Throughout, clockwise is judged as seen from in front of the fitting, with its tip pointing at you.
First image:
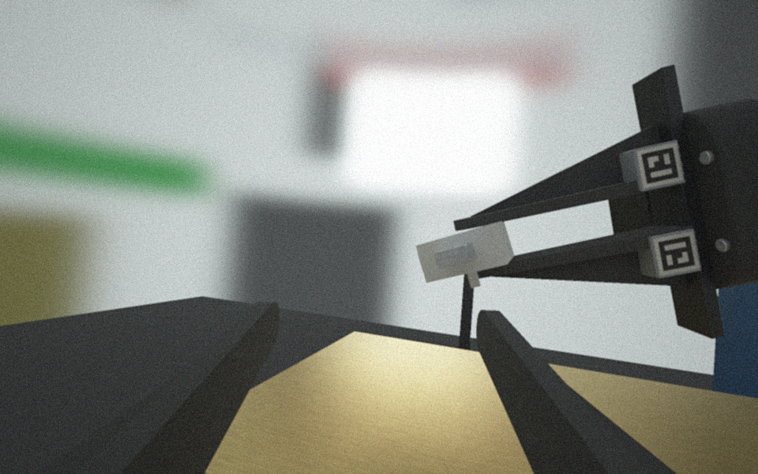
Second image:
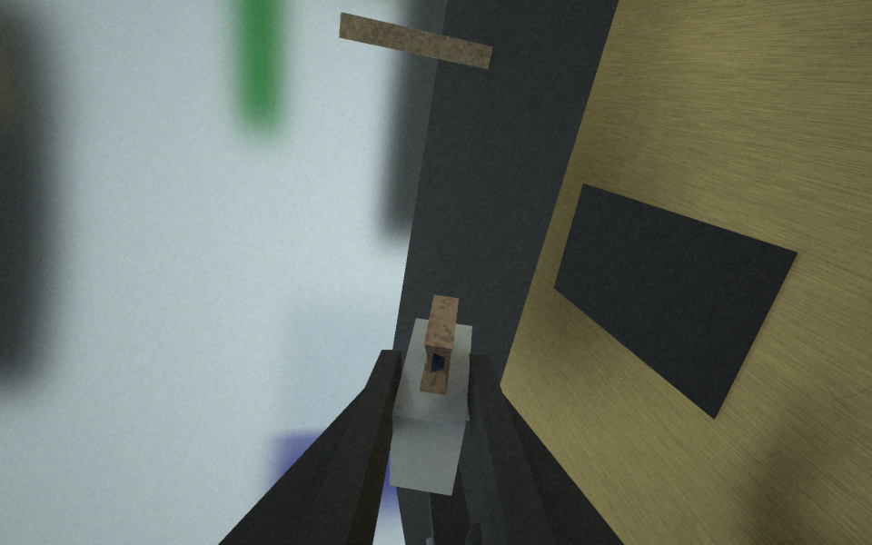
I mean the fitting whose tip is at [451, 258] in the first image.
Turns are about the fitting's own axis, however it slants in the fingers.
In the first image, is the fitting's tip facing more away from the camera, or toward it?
Toward
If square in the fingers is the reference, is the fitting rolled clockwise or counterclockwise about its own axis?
Counterclockwise
